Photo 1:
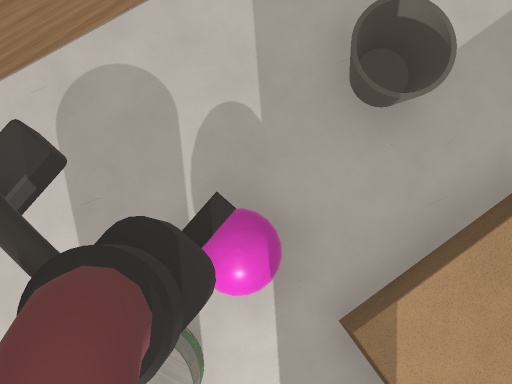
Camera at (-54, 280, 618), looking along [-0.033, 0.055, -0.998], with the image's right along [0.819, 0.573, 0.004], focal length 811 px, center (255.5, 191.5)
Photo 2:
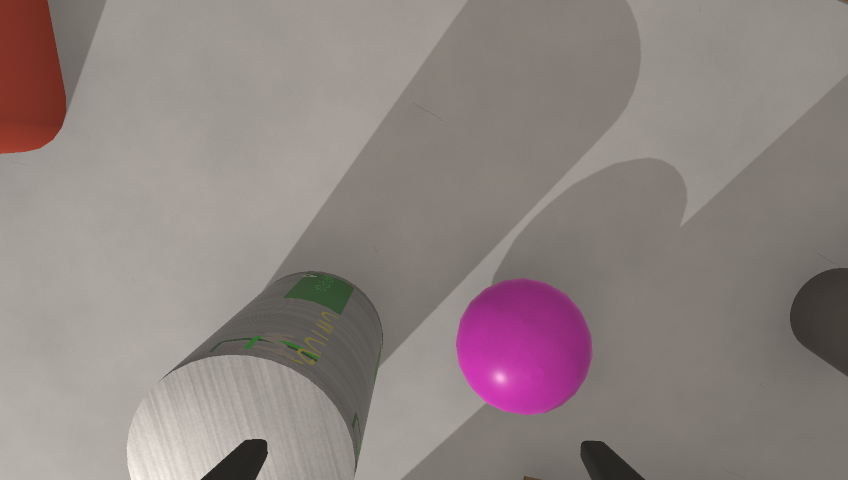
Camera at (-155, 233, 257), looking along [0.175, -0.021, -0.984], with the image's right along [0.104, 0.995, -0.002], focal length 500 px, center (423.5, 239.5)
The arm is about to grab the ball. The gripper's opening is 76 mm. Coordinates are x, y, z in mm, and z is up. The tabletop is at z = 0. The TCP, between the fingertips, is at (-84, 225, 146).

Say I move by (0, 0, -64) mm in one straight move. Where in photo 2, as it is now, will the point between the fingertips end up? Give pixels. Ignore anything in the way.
(424, 347)

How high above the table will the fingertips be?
82 mm

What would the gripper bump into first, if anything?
The can
